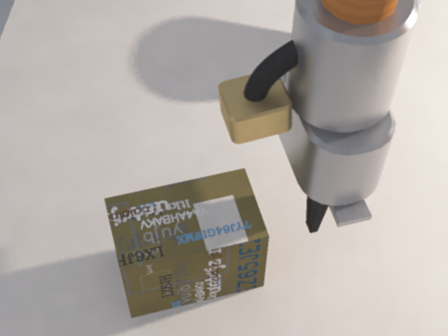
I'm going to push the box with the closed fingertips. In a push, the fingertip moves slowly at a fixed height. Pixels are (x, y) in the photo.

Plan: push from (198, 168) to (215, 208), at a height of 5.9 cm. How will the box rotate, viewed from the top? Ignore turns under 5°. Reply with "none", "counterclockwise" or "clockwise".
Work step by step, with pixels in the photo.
In the photo, it goes mostly down.
The center of mass is at (187, 244). Projected to the push's height, it's at (186, 230).
The push's line passes right of the center of mass.
Pushing down, right of the center of mass, turns it clockwise.
Answer: clockwise
